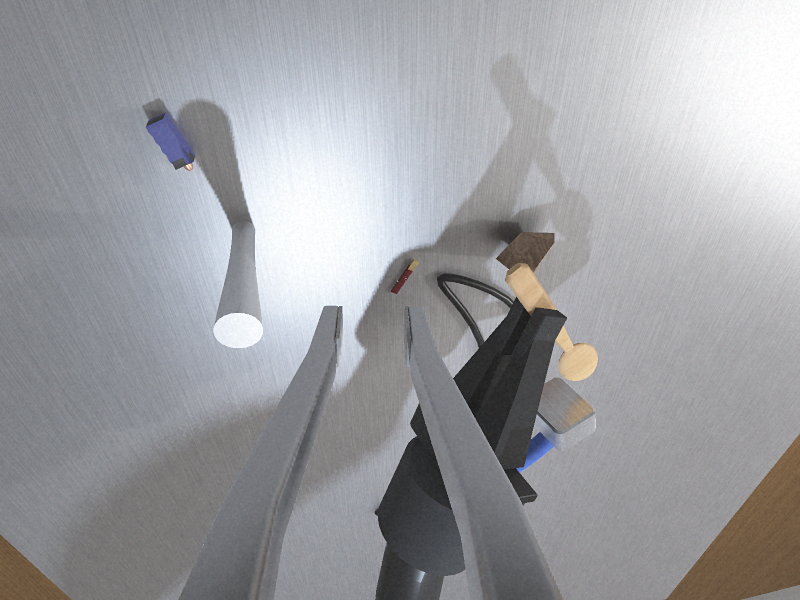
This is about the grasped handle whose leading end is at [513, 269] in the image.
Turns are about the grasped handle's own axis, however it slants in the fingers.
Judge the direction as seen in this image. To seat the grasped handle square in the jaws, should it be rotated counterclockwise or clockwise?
Counterclockwise
